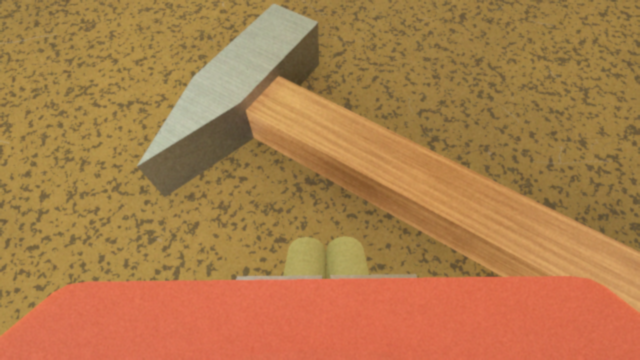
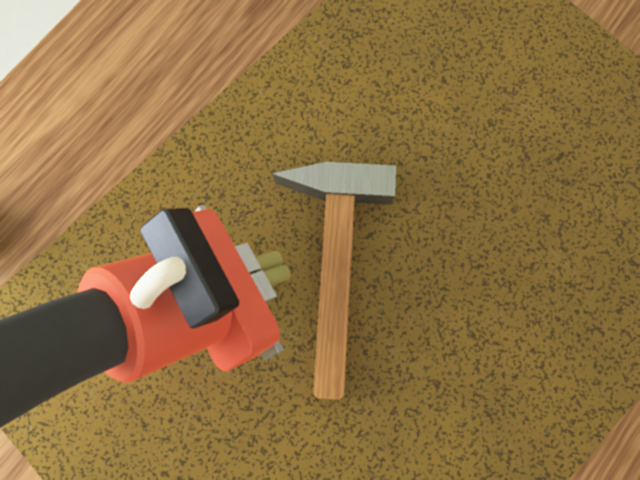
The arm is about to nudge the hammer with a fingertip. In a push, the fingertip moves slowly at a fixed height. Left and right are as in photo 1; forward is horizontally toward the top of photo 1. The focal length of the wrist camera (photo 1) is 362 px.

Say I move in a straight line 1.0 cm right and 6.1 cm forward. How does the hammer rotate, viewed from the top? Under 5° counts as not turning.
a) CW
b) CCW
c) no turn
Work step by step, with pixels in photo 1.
The push goes from [325, 252] to [347, 117].
In photo 1, it goes mostly up.
The center of mass is at [262, 95]. Projected to the push's height, it's at [260, 87].
The push's line passes right of the center of mass.
Pushing up, right of the center of mass, turns it counterclockwise.
Answer: b

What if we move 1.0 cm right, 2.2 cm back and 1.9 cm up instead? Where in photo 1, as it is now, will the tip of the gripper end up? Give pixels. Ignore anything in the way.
[362, 307]

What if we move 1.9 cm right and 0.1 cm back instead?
[379, 254]

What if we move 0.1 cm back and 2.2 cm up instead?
[325, 233]
